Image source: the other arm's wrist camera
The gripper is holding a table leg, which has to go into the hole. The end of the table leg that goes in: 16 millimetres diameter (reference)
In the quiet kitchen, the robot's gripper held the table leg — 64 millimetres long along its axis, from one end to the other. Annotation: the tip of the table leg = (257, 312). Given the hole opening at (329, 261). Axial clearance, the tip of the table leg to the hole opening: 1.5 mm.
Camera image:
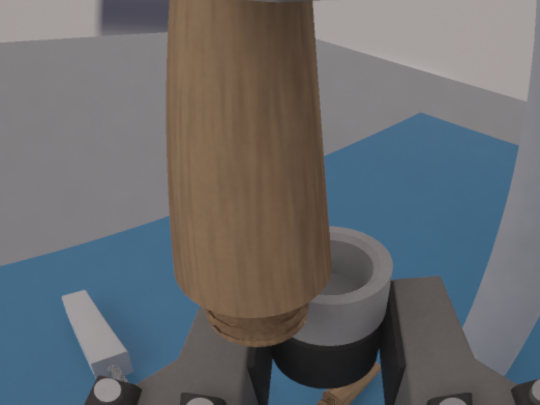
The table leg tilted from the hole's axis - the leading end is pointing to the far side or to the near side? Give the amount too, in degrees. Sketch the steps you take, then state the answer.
If it were straight, the table leg would be seen about 43° from end-on
It's seen about 44° from end-on
Its back end leans 44 - 43 = 1° to the far side, so its leading end points to the near side
So: 1 degree to the near side
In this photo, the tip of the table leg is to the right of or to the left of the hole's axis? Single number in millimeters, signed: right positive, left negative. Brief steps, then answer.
Leading end at (257, 312), hole at (329, 261)
Gap along the axis ≈ 1.5 mm
Pushed straight in, it lands at (258, 318)
Its miss has a component of 71.4 px left
Scale that way ≈ 5.92 px/mm
Offset = 71.4 / 5.92 = 12.1 mm
So: -12.1
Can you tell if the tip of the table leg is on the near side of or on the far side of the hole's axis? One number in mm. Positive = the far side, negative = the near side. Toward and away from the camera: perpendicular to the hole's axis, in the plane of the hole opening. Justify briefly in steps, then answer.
Leading end at (257, 312), hole at (329, 261)
Gap along the axis ≈ 1.5 mm
Pushed straight in, it lands at (258, 318)
Its miss has a component of 58.5 px to the near side
Scale that way ≈ 3.86 px/mm
Offset = 58.5 / 3.86 = 15.2 mm
So: -15.2
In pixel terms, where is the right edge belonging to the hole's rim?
(373, 259)
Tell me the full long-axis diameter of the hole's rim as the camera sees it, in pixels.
89
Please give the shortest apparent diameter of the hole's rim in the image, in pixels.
55
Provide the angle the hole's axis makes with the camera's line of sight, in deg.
50
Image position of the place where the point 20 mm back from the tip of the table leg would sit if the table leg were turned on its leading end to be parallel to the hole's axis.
(251, 209)
